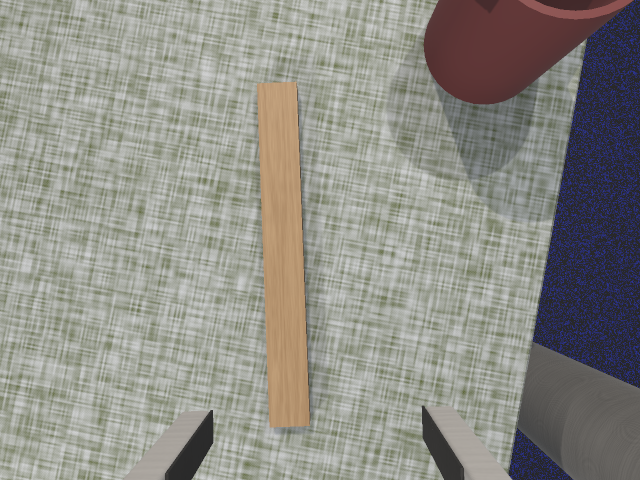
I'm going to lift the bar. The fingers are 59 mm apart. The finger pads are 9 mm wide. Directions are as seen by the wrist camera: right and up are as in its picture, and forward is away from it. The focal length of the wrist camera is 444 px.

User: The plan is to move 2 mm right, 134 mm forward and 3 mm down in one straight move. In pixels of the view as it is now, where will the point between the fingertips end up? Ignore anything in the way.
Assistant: [321, 334]

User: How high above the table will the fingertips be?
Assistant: 21 mm

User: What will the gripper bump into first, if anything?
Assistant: Nothing
